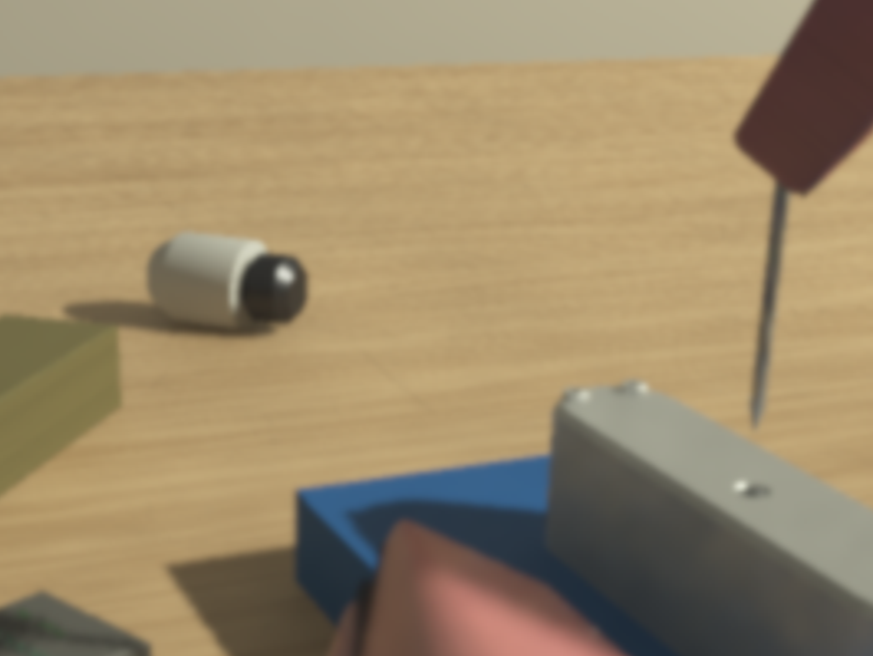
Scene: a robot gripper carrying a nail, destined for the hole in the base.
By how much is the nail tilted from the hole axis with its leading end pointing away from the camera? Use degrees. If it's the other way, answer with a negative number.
0
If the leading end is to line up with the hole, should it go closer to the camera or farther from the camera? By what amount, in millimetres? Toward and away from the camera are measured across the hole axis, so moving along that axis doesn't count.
Closer, 0.1 mm
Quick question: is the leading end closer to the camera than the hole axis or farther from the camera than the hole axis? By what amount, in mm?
Farther, 0.1 mm
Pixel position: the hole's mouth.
[752, 490]
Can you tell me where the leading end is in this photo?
[754, 430]
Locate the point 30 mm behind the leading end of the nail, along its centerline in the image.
[779, 213]
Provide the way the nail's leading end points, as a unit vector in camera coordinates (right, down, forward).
[-0.03, 0.93, 0.37]
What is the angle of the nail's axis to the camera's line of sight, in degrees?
71°
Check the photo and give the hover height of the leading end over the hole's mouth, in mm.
8.7 mm
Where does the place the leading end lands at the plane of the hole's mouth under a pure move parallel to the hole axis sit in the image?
[748, 489]
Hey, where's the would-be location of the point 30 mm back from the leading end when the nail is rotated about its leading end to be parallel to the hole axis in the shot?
[779, 213]
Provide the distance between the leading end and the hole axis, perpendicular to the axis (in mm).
0.6 mm
